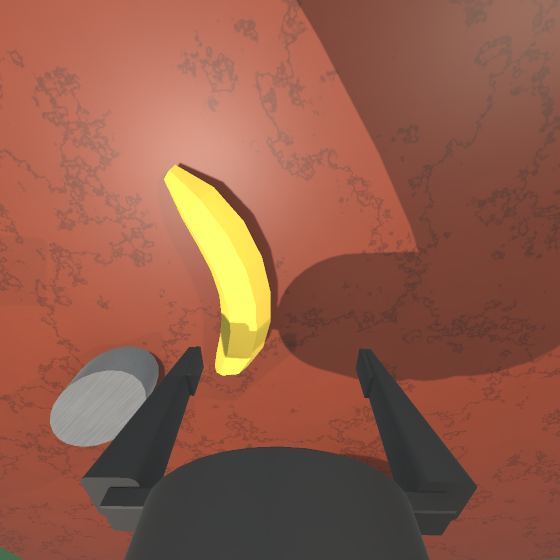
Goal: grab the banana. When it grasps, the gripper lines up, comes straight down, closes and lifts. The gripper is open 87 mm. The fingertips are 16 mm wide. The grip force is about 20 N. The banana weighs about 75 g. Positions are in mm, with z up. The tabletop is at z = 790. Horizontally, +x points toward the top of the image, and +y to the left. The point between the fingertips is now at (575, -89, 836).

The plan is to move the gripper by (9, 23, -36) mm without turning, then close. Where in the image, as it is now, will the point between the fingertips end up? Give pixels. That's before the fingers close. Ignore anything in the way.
(245, 308)

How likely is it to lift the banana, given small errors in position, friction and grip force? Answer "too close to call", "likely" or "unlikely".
likely
